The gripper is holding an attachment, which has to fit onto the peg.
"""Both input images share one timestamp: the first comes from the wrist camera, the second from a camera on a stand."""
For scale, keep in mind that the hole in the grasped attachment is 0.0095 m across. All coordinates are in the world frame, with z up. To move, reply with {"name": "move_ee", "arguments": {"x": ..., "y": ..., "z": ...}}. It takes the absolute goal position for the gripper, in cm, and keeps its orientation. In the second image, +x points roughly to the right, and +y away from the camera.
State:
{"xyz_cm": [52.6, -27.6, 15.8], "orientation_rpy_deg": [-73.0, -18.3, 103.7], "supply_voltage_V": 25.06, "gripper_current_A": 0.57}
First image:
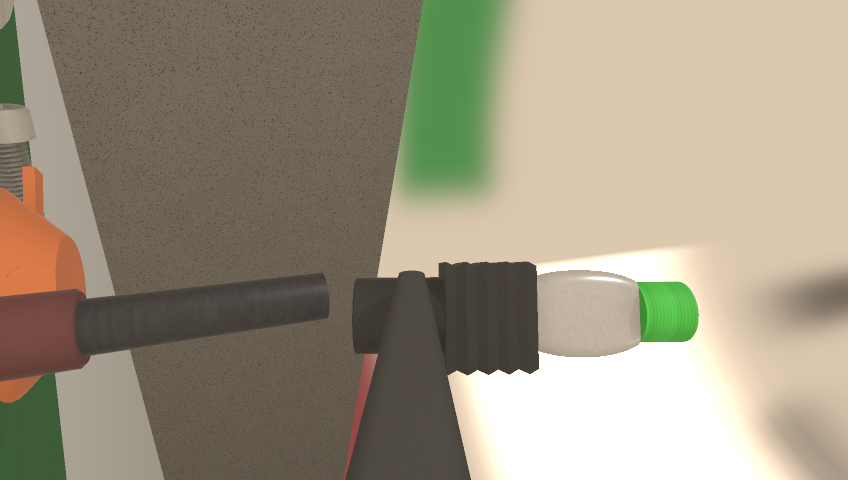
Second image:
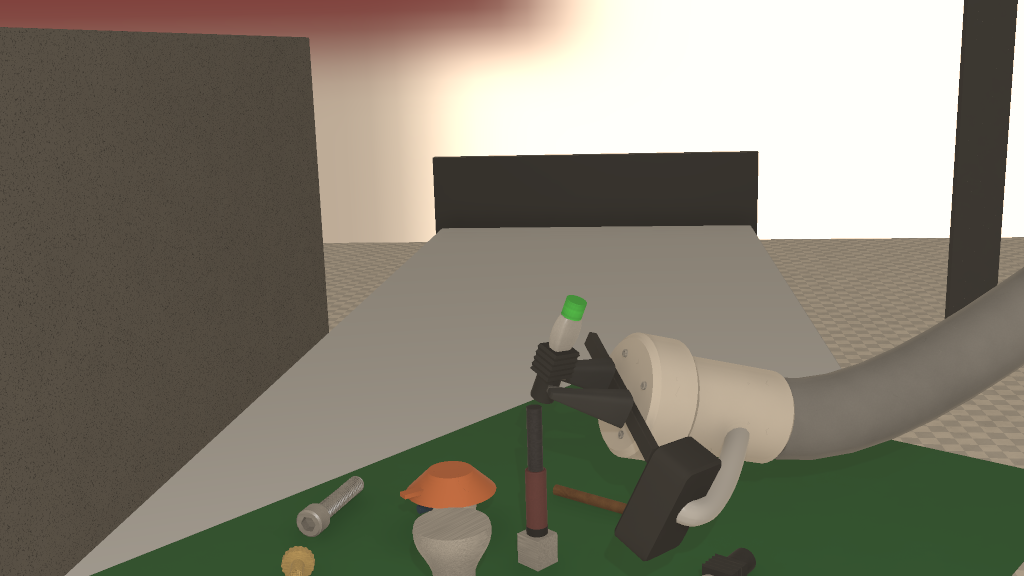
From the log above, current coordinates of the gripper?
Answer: [52.6, -27.6, 15.8]
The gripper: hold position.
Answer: {"name": "move_ee", "arguments": {"x": 52.6, "y": -27.6, "z": 15.8}}
